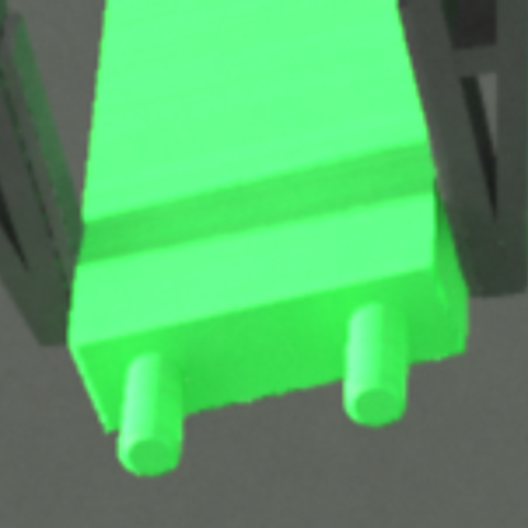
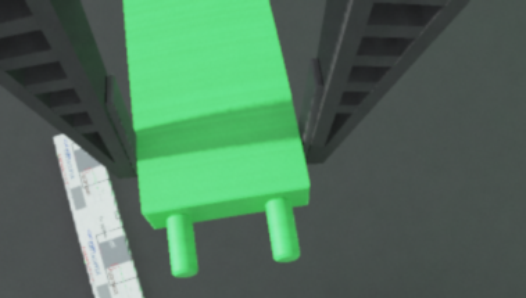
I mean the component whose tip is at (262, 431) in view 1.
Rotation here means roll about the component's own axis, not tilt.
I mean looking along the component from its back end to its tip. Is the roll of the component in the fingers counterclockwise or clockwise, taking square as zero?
clockwise
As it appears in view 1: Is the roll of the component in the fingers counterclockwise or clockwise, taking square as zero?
counterclockwise
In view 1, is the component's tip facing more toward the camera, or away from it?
toward
